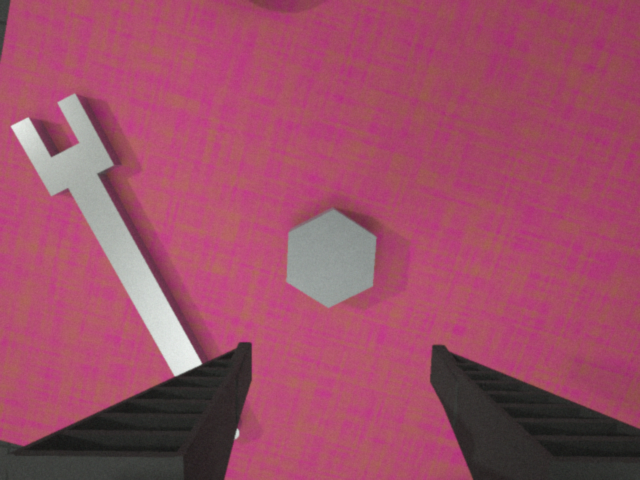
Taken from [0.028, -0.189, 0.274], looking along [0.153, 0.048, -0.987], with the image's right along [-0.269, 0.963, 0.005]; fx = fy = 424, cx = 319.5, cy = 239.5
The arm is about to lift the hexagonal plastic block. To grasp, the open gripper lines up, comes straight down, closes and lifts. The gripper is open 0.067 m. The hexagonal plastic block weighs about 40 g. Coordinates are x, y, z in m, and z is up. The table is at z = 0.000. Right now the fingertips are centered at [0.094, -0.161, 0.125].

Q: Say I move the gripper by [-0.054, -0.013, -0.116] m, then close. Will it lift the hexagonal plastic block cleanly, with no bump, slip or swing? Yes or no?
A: No

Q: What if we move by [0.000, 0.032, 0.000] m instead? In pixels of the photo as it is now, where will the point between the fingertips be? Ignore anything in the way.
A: [422, 383]

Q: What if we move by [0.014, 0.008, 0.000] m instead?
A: [352, 399]

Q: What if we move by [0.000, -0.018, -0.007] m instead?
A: [296, 343]

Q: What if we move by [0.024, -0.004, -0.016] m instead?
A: [314, 396]

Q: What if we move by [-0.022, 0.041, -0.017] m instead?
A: [450, 321]

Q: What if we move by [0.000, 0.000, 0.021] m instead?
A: [345, 390]

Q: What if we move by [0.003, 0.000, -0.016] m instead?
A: [337, 350]

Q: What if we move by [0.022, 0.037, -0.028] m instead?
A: [404, 399]
